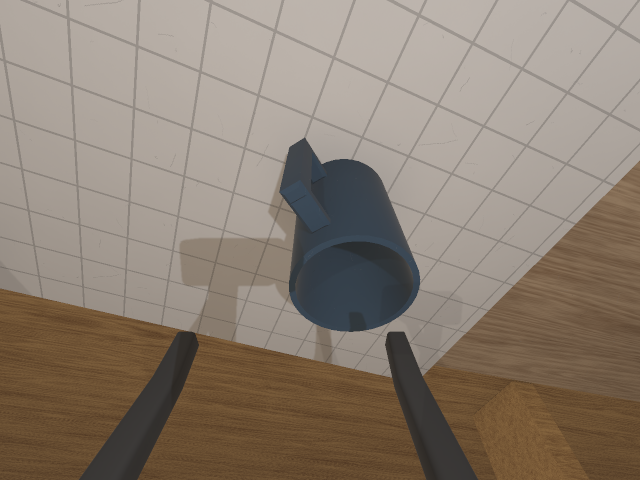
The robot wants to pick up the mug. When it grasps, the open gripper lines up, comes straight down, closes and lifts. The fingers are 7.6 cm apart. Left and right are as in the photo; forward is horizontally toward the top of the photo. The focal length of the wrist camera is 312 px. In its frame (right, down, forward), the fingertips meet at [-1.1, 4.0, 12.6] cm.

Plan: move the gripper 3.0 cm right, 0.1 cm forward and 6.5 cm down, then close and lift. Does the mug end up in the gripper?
Yes.

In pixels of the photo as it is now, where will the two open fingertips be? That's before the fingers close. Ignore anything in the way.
[284, 243] and [417, 243]

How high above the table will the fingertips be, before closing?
7.5 cm

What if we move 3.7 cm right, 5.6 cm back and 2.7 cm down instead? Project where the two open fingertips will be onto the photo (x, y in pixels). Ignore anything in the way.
[297, 361] and [429, 361]

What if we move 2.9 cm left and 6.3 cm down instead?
[180, 246] and [314, 247]

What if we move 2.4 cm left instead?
[136, 339] and [326, 339]

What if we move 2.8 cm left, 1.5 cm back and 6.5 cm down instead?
[189, 265] and [316, 265]

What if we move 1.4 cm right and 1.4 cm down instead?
[238, 312] and [411, 312]

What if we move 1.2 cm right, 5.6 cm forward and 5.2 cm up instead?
[93, 382] and [555, 381]

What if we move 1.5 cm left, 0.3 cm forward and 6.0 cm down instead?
[202, 246] and [339, 246]

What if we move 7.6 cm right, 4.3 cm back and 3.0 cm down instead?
[367, 343] and [502, 343]
